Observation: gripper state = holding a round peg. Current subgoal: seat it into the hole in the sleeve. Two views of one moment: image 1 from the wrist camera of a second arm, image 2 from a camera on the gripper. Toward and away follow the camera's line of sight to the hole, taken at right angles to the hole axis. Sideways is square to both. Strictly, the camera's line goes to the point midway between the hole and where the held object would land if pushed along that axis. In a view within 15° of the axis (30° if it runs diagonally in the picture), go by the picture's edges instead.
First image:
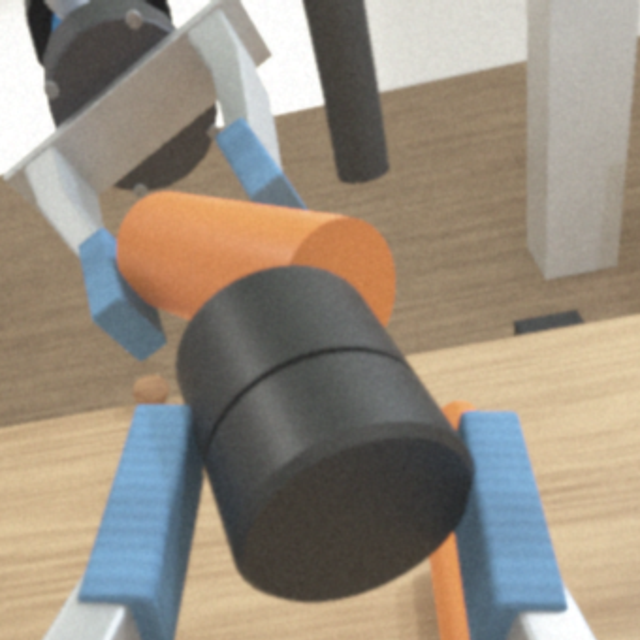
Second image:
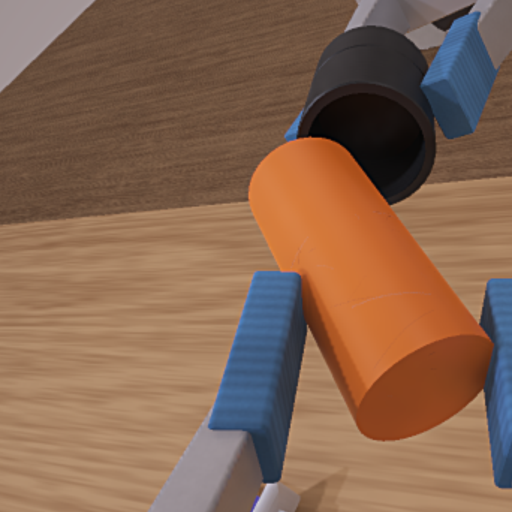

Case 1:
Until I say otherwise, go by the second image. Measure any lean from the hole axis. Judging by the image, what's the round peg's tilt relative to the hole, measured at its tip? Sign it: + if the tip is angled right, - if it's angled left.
-27°

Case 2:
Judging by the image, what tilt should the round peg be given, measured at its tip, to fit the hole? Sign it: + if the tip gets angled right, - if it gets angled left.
27°

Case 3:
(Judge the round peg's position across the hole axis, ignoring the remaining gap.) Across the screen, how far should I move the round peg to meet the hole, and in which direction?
13.4 mm to the right

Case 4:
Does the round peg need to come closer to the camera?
Yes.

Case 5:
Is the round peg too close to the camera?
No.

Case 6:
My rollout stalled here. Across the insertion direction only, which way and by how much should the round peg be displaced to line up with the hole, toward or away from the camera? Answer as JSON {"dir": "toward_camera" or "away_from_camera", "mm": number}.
{"dir": "toward_camera", "mm": 8.6}
